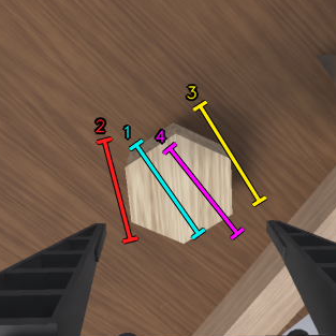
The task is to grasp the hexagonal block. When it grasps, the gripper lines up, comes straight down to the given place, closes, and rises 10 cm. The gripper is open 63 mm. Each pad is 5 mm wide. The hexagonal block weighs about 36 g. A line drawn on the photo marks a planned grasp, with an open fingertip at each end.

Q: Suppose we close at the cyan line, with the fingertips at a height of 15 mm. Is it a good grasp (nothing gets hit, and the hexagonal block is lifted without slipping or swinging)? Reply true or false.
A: true
